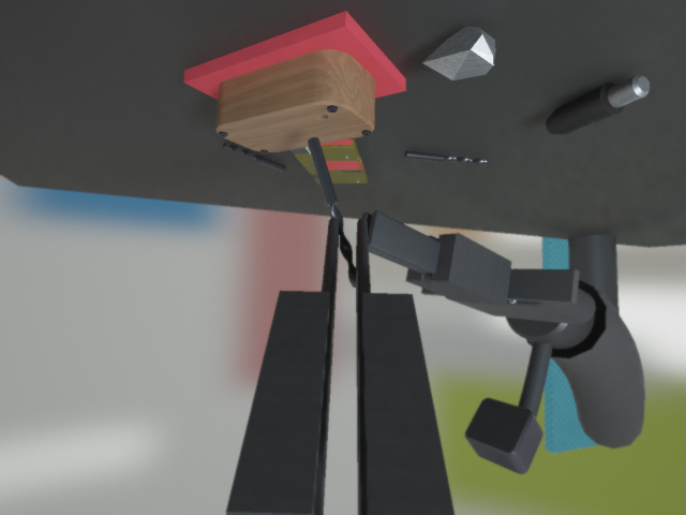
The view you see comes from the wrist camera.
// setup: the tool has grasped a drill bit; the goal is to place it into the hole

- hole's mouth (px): [321, 117]
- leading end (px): [312, 139]
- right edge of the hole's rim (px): [327, 117]
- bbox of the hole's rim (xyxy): [314, 114, 327, 119]
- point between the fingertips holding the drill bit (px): [347, 238]
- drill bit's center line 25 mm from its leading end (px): [330, 196]
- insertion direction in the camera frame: [0.03, -1.00, 0.09]
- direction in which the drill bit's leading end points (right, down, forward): [-0.29, -0.95, 0.08]
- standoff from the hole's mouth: 7.5 mm
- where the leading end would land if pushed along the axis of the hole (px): [313, 121]
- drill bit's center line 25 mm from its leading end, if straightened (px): [310, 199]

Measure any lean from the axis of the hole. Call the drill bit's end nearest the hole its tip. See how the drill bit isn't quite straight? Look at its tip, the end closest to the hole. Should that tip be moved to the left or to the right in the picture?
Right

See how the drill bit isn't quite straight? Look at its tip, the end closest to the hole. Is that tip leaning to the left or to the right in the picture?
Left

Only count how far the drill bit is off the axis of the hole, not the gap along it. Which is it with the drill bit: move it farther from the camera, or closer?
Move it closer to the camera, 4.8 mm.

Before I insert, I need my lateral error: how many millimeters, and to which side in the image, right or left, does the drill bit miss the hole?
3.1 mm, left

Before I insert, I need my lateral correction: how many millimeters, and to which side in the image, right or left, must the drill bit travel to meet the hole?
3.1 mm, right
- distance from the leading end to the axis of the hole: 5.7 mm
